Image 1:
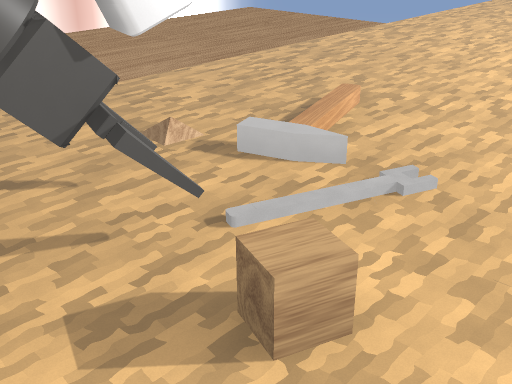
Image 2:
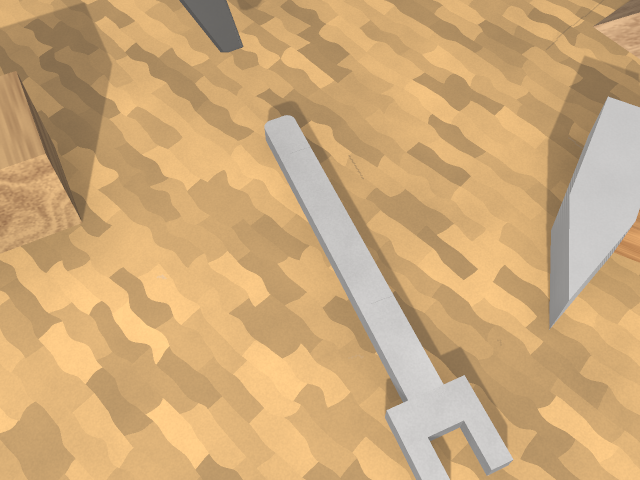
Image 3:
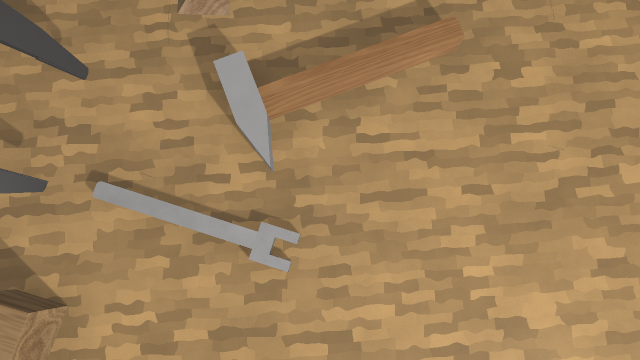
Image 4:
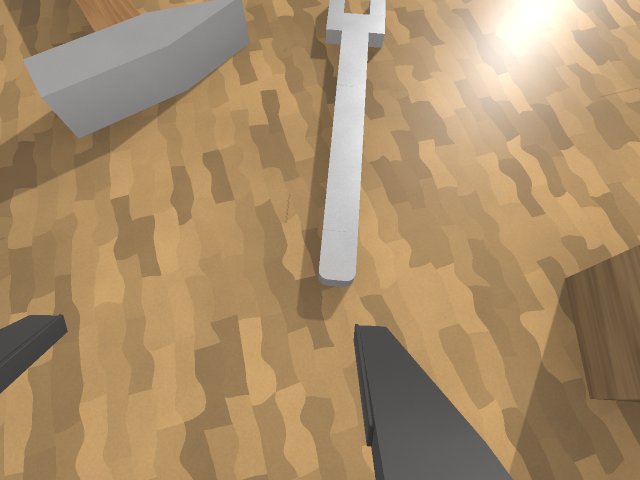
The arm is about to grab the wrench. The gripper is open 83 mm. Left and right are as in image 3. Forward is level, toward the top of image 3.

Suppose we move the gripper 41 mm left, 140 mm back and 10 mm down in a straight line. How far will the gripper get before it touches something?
About 73 mm
